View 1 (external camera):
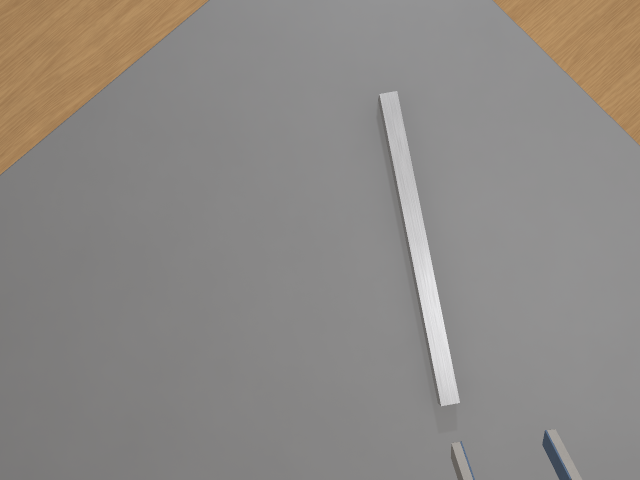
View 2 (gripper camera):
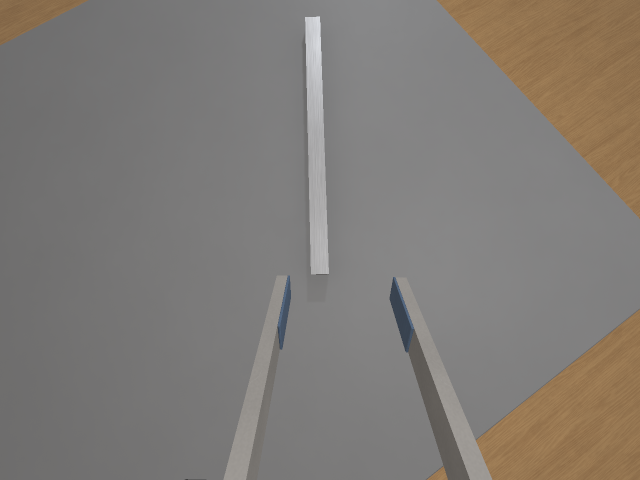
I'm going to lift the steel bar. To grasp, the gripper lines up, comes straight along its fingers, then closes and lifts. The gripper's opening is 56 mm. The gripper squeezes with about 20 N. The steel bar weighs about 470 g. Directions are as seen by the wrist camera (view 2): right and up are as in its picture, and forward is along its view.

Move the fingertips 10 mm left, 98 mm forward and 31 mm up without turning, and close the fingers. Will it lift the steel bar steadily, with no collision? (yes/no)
no
